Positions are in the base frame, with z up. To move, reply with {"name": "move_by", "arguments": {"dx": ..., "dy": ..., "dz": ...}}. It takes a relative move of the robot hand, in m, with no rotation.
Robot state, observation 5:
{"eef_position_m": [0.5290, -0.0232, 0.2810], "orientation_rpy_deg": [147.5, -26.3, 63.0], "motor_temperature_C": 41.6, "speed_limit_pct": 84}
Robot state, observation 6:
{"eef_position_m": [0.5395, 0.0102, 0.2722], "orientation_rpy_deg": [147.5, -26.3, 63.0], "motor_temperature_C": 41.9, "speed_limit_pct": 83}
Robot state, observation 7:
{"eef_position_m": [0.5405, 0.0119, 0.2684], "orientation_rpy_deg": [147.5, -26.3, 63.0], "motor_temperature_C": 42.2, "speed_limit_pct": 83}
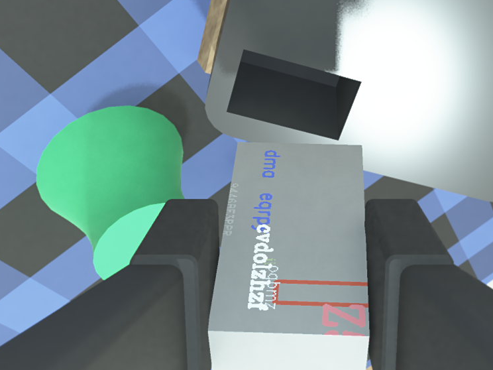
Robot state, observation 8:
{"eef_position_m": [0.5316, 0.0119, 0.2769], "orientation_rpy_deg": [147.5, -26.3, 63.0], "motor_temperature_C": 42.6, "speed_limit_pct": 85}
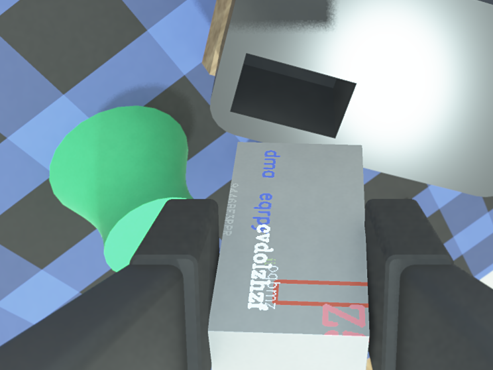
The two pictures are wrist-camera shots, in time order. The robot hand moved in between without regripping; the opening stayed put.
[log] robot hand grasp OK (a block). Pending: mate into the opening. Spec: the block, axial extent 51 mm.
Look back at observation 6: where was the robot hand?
[0.5395, 0.0102, 0.2722]

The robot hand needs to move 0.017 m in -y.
{"name": "move_by", "arguments": {"dx": 0.0000, "dy": -0.0170, "dz": 0.0000}}
